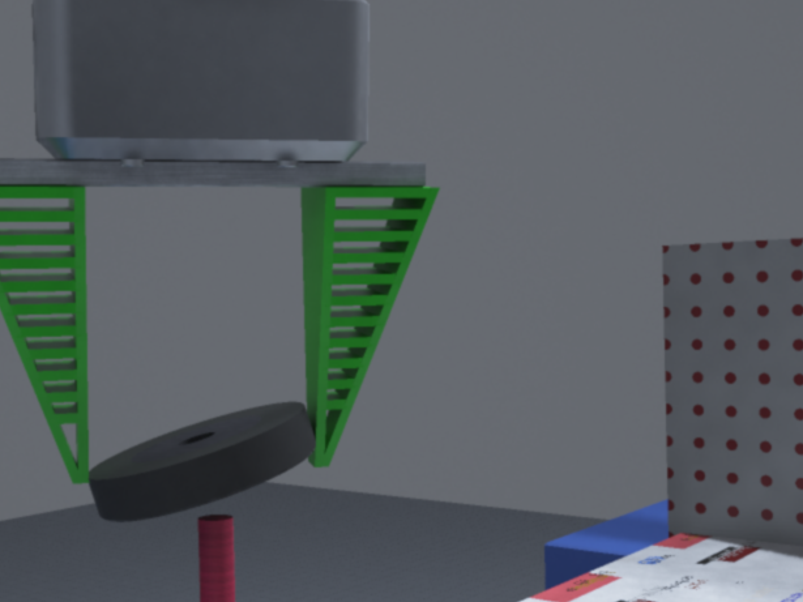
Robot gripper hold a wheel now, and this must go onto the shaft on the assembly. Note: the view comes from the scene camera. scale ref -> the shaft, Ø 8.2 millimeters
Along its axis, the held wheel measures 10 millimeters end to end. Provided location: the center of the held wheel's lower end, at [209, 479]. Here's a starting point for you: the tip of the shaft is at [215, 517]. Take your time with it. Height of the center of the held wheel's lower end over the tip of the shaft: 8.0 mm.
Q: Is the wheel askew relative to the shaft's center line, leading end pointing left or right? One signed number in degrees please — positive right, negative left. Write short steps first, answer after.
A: Leading end at [209, 479]
10 mm back along its center line: [197, 440]
If it were straight, that would be at [208, 438]
The difference has a component of 11.5 px left
At about 4.23 px/mm, that's 11.5 / 4.23 = 2.7 mm
Its top leans asin(2.7 / 10) = 16° that way, so its leading end points right
Answer: 16
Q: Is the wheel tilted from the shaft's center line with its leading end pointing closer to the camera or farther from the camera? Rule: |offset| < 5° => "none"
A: none
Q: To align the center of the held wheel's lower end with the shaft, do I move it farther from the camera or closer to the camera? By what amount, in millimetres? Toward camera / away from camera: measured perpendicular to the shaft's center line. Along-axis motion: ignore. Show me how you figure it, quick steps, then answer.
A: Leading end at [209, 479], shaft at [215, 517]
Gap along the axis ≈ 8.0 mm
Pushed straight on, it lands at [210, 513]
Its miss has a component of 4.5 px farther from the camera
Scale that way ≈ 0.77 px/mm
Offset = 4.5 / 0.77 = 5.8 mm
Answer: 5.8 mm closer
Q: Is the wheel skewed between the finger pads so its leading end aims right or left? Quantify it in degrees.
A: 16° right
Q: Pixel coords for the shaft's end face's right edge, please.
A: [233, 516]
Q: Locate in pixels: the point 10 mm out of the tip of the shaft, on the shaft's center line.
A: [214, 474]
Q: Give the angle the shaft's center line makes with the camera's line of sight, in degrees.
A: 80
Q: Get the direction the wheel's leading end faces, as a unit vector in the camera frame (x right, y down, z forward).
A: [0.29, 0.95, 0.08]
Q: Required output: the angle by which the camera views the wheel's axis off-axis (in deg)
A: 80
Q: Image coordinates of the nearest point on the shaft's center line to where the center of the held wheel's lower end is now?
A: [214, 483]
